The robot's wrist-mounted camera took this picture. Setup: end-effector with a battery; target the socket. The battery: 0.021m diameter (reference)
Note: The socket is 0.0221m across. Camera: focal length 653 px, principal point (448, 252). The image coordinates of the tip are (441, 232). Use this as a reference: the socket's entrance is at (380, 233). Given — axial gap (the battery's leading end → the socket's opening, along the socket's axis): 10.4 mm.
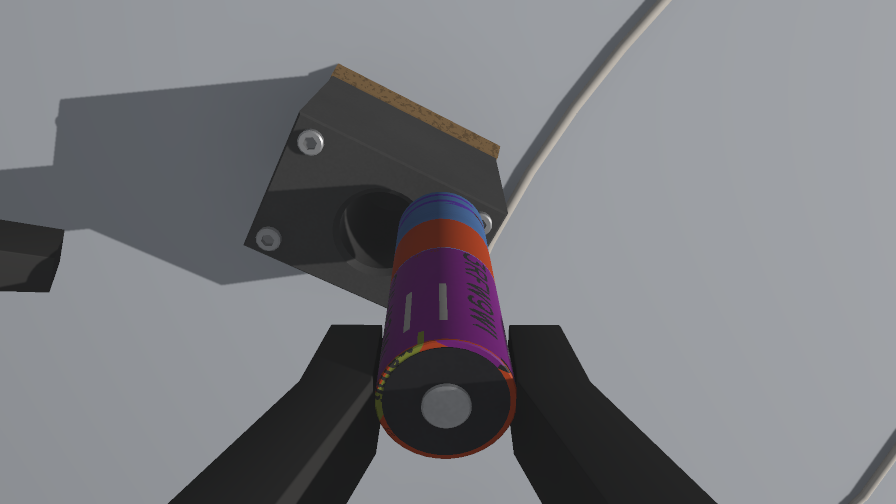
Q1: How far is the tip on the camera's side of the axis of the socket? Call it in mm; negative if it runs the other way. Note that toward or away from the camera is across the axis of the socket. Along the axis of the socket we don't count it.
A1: +7
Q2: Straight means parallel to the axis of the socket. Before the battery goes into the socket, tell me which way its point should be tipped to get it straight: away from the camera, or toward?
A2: Toward
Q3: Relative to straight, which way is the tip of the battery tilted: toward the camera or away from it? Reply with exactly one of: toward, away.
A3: away
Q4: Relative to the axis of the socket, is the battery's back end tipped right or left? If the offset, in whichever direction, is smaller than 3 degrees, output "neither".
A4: neither
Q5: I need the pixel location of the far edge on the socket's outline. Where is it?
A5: (375, 270)
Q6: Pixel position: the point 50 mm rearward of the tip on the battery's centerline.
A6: (444, 334)
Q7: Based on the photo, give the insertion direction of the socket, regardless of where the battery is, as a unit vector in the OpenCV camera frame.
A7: [0.00, -0.42, 0.91]
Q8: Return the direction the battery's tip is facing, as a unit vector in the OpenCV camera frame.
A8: [-0.02, -0.39, 0.92]
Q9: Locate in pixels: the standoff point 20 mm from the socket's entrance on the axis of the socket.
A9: (372, 266)
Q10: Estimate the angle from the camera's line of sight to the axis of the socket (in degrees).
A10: 24 degrees
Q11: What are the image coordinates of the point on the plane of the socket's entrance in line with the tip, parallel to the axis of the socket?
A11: (441, 216)
